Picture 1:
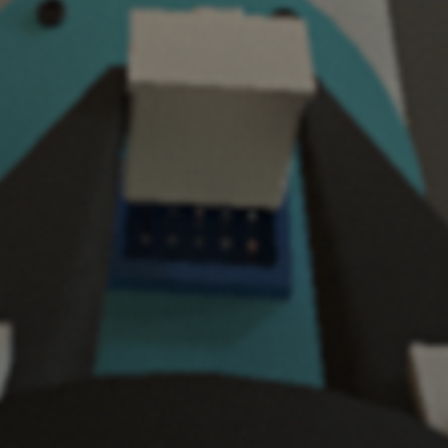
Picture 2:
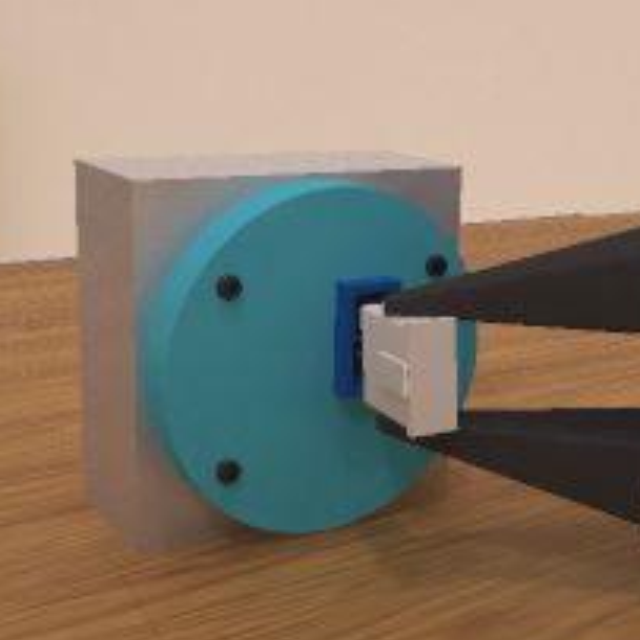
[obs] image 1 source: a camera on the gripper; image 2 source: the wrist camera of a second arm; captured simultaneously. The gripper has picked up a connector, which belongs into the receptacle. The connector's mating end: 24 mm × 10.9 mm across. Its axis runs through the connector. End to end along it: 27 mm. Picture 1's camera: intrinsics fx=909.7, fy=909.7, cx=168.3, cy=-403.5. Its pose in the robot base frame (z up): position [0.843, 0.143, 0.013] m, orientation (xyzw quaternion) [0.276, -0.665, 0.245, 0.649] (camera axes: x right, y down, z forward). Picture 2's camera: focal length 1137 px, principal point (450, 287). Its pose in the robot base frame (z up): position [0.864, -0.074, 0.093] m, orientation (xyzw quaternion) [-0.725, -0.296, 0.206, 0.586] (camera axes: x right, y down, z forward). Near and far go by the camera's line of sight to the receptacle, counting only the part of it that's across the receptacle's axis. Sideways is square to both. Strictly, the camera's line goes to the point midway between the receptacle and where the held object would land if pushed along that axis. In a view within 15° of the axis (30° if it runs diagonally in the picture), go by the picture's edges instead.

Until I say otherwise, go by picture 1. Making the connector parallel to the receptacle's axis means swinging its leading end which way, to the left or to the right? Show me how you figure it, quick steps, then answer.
Leading end at (201, 167)
20 mm back along its center line: (215, 81)
If it were straight, that would be at (205, 102)
The difference has a component of 9.0 px to the right
At about 6.99 px/mm, that's 9.0 / 6.99 = 1.3 mm
Its rear end leans asin(1.3 / 20) = 4° that way, so its leading end points to the left
Final answer: right

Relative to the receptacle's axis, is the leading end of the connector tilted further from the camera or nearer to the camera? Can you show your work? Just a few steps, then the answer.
If it were straight, the connector would be seen about 23° from end-on
It's seen about 33° from end-on
Its rear end leans 33 - 23 = 10° further from the camera, so its leading end points nearer to the camera
Final answer: nearer

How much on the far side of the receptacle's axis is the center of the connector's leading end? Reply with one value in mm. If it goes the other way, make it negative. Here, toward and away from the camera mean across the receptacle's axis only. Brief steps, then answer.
Picture 1: leading end at (201, 167), receptacle at (199, 222)
Picture 2: leading end at (383, 352), receptacle at (373, 339)
Let g be the gap along the axis, d the offset away from picture 1's camera, and s the offset to the right in picture 1
s ≈ -0.2 mm
In picture 1 it looks 7.0 mm out along the axis: 0.36 g + 0.93 d = 7.0
In picture 2 it looks 3.5 mm out along the axis: 0.58 g - 0.73 d - 0.35 s = 3.5
Solving: g = 10.3 mm, d = 3.5 mm
Final answer: 3.5
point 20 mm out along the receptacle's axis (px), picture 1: (202, 163)
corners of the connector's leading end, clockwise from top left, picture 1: (125, 129), (274, 137), (282, 208), (122, 200)
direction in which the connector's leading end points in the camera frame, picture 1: [-0.08, 0.90, 0.44]
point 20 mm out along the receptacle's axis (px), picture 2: (418, 360)
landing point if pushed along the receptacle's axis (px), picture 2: (360, 341)
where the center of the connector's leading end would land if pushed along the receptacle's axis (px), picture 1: (199, 197)

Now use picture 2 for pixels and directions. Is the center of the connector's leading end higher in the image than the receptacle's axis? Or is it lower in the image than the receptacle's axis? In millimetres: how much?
lower, 1.7 mm
